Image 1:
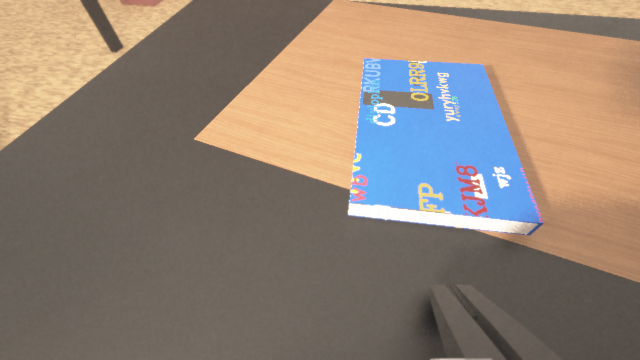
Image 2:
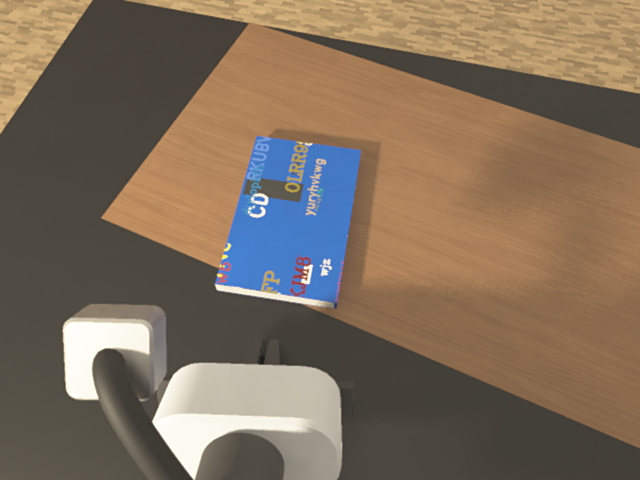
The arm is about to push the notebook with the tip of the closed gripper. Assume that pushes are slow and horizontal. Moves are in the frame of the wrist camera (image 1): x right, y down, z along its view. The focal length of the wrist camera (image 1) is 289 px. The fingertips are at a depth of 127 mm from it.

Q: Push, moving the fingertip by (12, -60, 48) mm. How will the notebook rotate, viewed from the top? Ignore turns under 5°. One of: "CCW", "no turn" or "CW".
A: no turn

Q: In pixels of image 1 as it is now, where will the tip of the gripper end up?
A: (432, 158)
